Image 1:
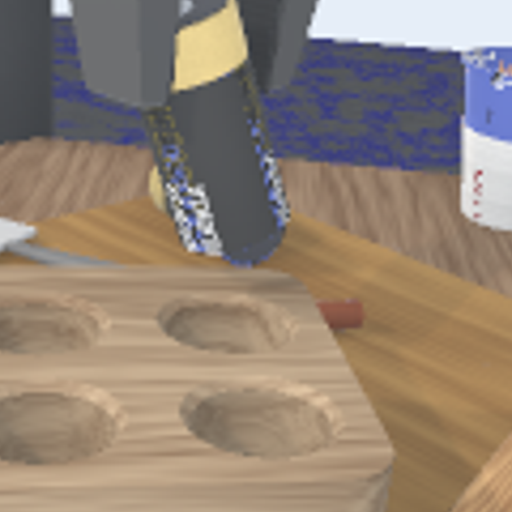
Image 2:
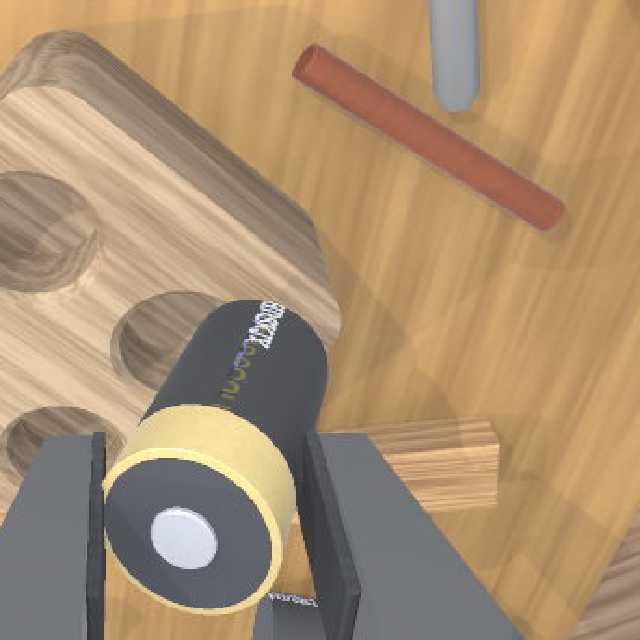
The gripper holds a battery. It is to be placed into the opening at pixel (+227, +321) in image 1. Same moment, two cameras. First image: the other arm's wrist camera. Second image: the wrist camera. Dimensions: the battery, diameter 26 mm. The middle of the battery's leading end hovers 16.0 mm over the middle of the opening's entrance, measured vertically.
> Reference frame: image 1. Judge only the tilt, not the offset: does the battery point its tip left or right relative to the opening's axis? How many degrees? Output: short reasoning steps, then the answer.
Tip at (234, 225)
30 mm back along its center line: (199, 103)
If it were straight, that would be at (245, 94)
The difference has a component of 45.0 px left
At about 4.65 px/mm, that's 45.0 / 4.65 = 9.7 mm
Its tail end leans asin(9.7 / 30) = 19° that way, so its tip points right
Answer: right, 19°

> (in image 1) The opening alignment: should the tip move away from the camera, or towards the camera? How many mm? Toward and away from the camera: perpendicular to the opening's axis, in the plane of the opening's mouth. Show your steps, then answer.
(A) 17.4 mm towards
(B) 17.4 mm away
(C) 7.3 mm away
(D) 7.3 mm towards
Image 1: tip at (234, 225), opening at (227, 321)
Image 2: tip at (258, 362), opening at (183, 352)
Let g be the gap along the axis, d the offset away from image 1's camera, and s the offset to the right in image 1
s ≈ -0.1 mm
In image 1 it looks 21.9 mm out along the axis: 0.91 g + 0.42 d = 21.9
In image 2 it looks 14.0 mm across the axis (right is positive): 0.81 d + 0.59 s = 14.0
Solving: g = 16.1 mm, d = 17.4 mm
Answer: A

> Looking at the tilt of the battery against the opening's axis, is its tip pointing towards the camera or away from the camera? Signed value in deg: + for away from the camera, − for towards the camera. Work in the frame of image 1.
7

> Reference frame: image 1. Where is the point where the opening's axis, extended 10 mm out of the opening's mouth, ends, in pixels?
(231, 279)

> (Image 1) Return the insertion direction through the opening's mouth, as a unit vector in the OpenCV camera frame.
[-0.08, 0.88, 0.47]

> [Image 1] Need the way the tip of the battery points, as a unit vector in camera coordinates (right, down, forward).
[0.24, 0.80, 0.55]

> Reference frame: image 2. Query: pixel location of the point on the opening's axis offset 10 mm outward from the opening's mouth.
(184, 384)

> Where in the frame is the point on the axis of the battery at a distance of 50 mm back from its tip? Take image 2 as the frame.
(184, 535)

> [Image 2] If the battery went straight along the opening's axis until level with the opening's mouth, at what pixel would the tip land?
(251, 311)

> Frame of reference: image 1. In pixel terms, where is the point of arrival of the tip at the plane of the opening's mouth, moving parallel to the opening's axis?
(229, 290)

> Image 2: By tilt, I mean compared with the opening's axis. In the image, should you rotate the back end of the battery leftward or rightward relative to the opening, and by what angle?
Rightward, 16°
